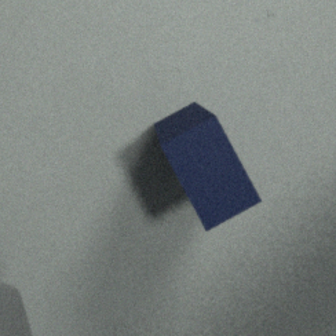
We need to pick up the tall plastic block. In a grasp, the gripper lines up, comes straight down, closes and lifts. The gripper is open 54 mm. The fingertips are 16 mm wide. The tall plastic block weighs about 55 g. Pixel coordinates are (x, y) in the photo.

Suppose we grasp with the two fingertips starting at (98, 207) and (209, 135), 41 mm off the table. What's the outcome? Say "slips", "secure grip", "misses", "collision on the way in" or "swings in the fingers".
collision on the way in
